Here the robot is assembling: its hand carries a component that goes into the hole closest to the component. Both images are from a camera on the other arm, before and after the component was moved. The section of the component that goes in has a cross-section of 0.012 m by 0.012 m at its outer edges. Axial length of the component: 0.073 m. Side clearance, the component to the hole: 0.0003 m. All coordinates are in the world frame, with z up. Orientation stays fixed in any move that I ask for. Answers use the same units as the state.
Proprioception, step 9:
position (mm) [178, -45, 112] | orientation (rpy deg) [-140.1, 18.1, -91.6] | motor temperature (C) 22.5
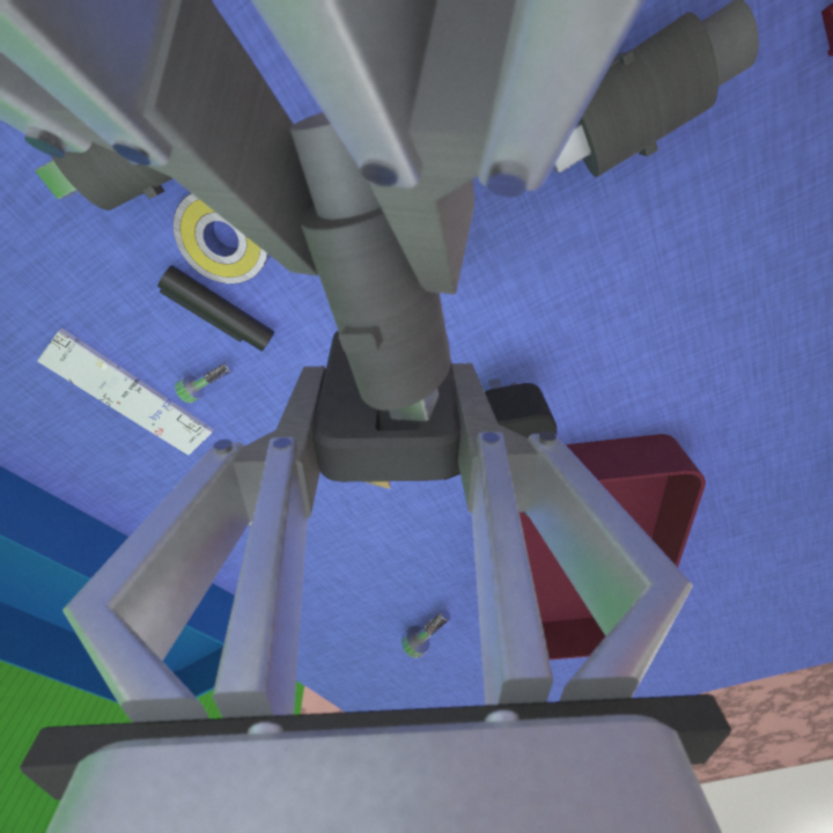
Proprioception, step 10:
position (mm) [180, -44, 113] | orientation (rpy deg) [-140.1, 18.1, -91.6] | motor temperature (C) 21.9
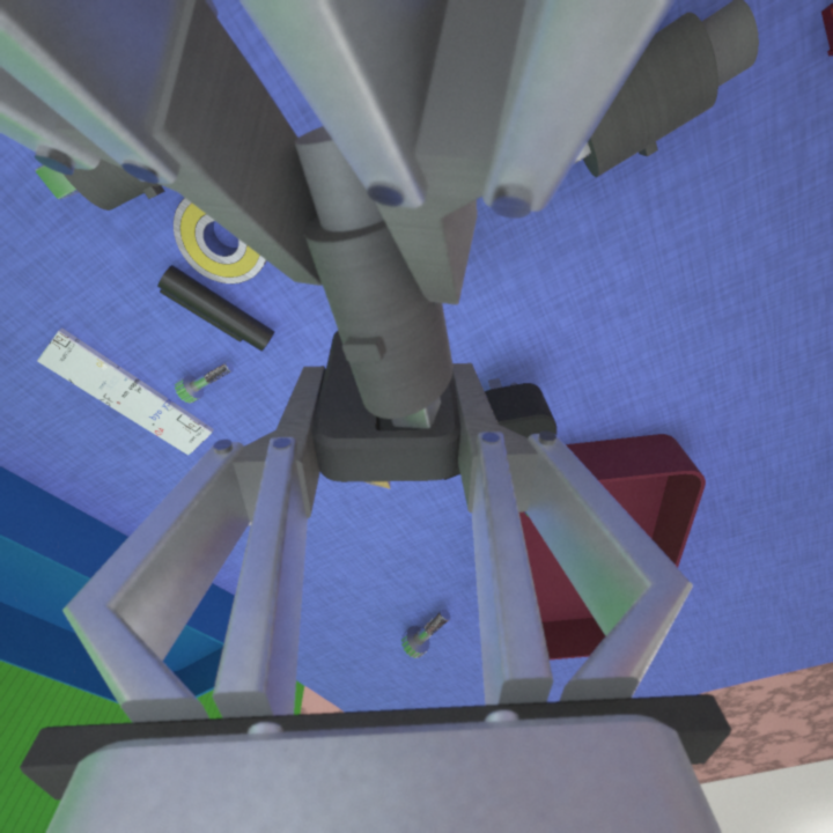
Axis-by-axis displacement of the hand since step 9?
[2, 1, 1]
